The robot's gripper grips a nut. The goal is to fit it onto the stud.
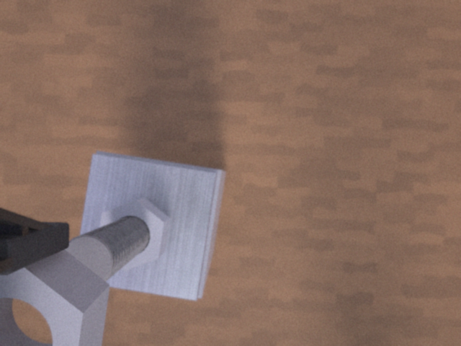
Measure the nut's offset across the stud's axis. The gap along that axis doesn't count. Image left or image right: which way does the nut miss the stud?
Image right
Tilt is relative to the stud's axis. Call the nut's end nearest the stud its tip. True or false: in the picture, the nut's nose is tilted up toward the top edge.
True
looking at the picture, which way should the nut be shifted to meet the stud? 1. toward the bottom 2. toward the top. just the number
2
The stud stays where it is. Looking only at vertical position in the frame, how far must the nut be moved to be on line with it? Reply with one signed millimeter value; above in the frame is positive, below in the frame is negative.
+5.6 mm
